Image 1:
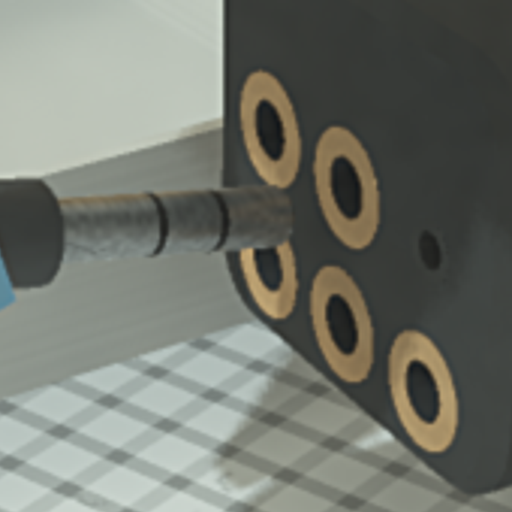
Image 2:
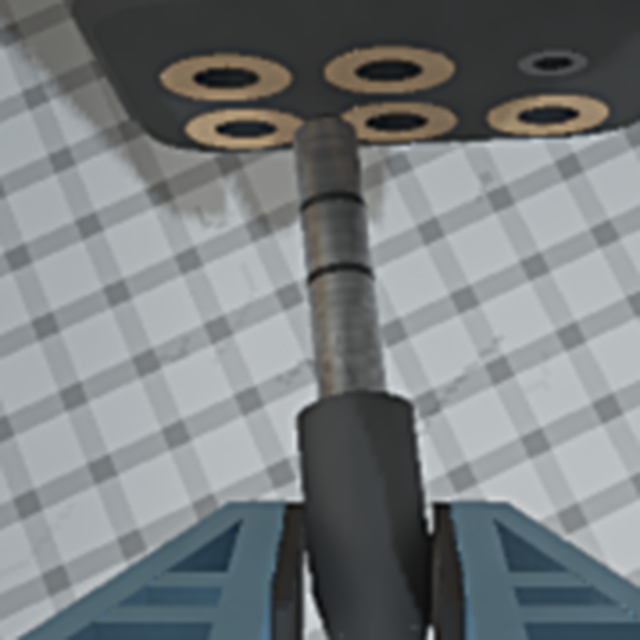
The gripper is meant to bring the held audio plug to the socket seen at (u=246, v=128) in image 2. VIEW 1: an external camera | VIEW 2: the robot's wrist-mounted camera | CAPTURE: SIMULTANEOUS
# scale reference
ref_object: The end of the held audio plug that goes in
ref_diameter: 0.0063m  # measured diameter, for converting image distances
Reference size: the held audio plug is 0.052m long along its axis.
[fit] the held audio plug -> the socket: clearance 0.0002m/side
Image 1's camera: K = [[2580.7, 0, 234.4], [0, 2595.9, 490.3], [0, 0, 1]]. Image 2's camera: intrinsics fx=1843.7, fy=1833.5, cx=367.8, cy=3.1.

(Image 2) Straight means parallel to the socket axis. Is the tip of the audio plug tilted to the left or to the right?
The tip is tilted to the left.
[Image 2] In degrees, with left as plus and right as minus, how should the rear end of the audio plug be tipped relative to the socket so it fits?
+4°
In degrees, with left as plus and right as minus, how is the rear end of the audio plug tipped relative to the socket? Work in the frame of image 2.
-4°
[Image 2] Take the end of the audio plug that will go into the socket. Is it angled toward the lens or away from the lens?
Away from the lens
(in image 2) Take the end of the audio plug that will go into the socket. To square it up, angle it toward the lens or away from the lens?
Toward the lens
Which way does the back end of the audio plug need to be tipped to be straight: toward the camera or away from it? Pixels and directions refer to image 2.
The back end needs to be tipped away from the camera.
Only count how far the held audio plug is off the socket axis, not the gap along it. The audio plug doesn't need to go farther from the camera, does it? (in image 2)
Yes, it does.
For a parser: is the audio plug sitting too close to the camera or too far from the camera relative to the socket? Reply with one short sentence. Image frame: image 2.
It is too close to the camera.
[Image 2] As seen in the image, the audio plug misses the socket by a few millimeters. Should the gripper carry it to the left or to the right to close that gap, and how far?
To the left, 7.8 mm
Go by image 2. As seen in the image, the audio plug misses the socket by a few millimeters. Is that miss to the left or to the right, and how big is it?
To the right, 7.8 mm
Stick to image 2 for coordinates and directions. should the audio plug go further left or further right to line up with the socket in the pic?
further left
